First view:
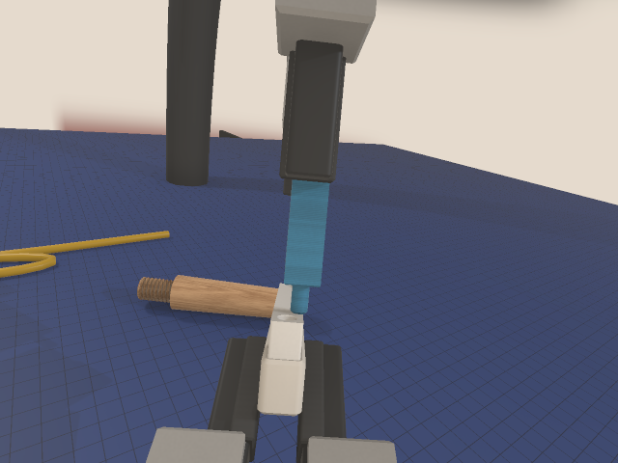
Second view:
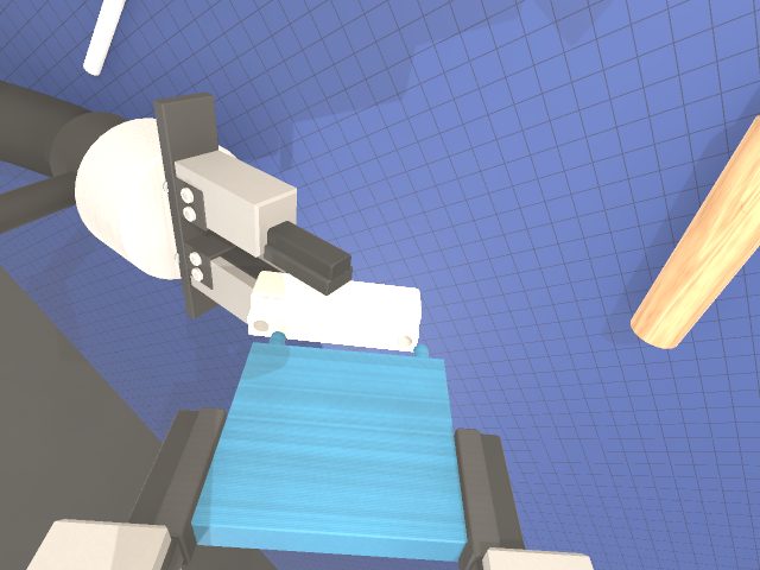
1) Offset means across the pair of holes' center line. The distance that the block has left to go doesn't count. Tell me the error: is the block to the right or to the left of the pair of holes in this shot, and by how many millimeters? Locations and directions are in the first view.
To the right, 2.5 millimeters
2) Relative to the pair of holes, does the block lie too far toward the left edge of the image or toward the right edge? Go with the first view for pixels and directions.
It lies too far toward the right edge.
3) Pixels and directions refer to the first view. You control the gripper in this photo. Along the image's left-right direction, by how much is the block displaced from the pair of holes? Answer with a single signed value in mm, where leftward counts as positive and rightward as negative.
-2.5 mm
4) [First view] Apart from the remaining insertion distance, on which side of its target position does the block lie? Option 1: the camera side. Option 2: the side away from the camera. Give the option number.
2
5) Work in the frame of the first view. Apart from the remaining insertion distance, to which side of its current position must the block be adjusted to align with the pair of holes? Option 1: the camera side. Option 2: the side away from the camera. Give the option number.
1
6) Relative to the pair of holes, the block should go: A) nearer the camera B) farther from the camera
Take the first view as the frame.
A
